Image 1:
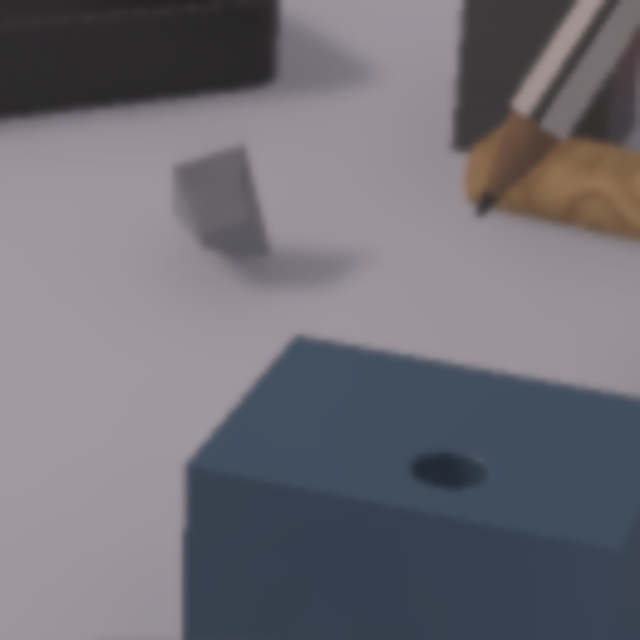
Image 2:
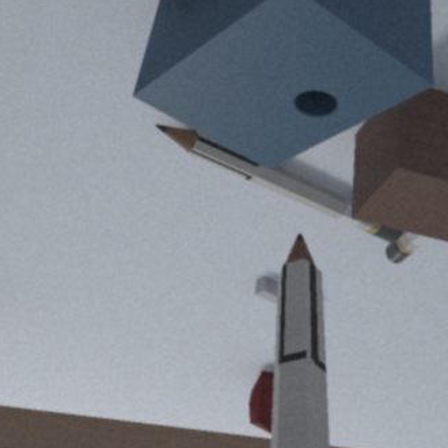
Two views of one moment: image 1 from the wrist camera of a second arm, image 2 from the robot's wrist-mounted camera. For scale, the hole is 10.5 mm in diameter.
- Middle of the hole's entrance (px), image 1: (449, 469)
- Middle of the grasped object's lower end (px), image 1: (476, 217)
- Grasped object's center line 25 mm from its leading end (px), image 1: (585, 51)
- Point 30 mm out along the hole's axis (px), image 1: (466, 263)
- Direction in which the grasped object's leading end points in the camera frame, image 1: [-0.55, 0.80, 0.24]
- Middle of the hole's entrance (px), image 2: (316, 104)
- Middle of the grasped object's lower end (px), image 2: (299, 235)
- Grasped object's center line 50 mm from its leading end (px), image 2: (299, 423)
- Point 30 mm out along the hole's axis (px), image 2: (306, 214)
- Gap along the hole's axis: 35.8 mm
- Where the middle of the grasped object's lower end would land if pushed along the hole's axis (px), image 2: (312, 100)
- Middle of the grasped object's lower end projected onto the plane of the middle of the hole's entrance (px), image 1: (456, 464)

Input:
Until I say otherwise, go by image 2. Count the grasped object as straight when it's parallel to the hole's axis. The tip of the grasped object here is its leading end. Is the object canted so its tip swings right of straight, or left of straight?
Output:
Left

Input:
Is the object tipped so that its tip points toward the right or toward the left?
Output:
Its tip points toward the left.

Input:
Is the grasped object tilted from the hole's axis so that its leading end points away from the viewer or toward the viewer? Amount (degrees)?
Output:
Away, 30.3 deg

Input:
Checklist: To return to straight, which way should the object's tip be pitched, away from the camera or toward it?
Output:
The tip should be pitched 30.3° toward the camera.

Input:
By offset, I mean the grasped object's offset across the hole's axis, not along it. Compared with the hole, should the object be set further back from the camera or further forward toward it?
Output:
Further back

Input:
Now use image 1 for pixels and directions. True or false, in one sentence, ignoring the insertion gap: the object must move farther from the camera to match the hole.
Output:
False, it must not move farther from the camera.
